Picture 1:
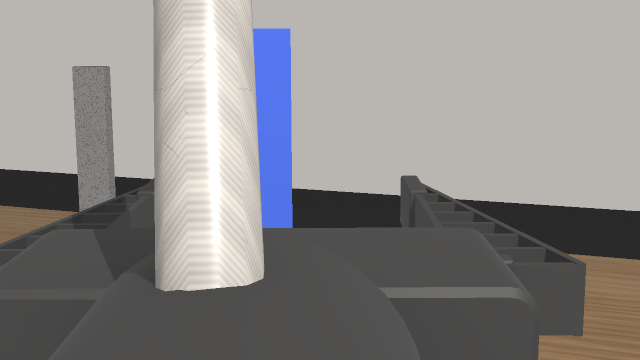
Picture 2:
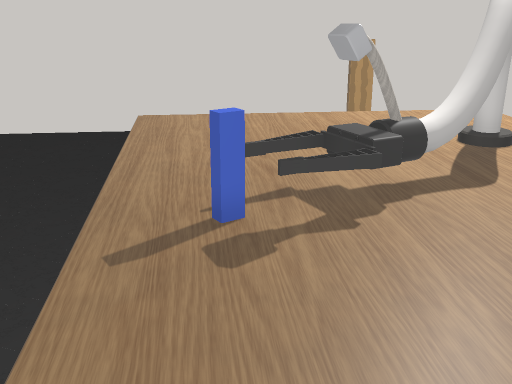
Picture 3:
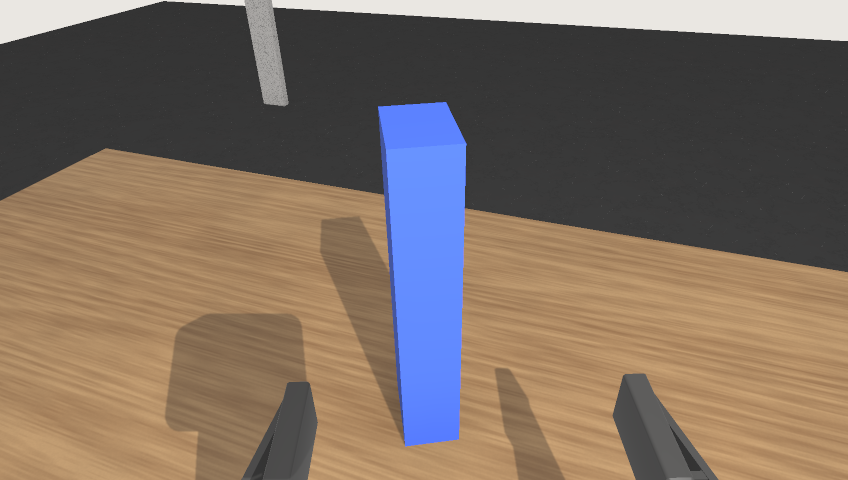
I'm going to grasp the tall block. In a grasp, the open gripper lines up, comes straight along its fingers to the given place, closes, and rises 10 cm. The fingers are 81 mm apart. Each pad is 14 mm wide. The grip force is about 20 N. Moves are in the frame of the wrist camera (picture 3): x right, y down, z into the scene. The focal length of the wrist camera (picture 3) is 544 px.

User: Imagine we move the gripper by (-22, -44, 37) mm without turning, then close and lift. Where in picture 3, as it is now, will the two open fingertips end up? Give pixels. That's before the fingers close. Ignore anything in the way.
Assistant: (271, 239) and (512, 234)

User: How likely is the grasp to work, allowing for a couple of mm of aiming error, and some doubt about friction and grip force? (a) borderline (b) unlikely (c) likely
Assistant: c
